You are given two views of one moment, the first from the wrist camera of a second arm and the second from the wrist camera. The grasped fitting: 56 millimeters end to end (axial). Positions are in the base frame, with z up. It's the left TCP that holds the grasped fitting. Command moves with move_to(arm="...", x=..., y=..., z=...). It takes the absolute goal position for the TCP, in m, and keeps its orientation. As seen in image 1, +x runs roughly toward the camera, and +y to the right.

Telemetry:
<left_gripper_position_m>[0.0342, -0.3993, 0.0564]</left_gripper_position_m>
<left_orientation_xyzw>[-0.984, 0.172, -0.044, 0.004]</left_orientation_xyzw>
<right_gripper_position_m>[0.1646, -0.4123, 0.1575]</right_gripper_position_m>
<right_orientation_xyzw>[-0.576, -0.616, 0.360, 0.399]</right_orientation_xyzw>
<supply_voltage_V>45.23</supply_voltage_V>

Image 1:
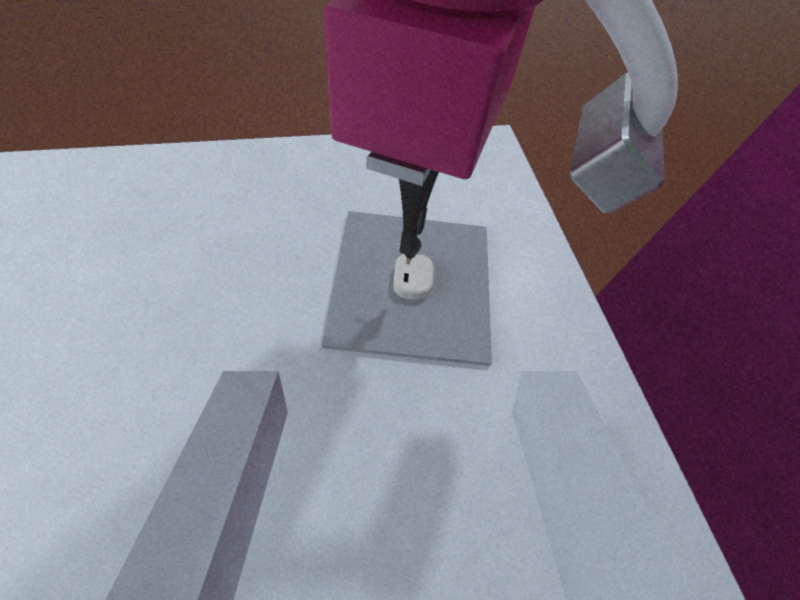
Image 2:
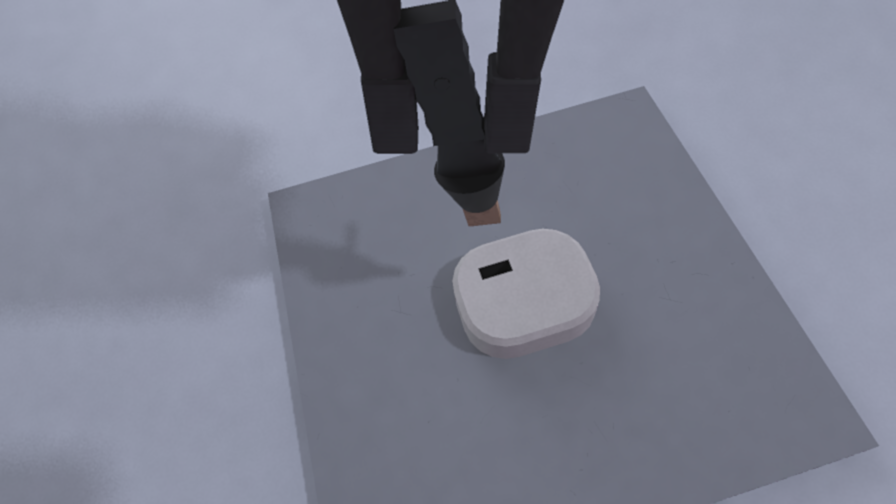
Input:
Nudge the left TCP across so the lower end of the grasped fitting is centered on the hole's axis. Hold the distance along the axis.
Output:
move_to(arm="left", x=0.0322, y=-0.3992, z=0.0564)
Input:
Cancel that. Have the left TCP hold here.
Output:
move_to(arm="left", x=0.0342, y=-0.3993, z=0.0564)
